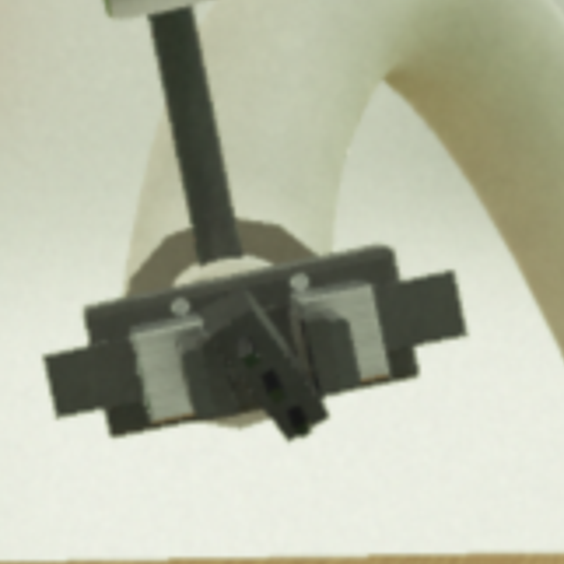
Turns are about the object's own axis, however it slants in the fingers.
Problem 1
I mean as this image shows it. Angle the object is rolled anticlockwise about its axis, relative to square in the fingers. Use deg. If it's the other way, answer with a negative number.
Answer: 23

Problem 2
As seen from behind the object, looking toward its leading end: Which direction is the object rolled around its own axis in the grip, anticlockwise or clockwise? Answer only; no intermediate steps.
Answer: clockwise
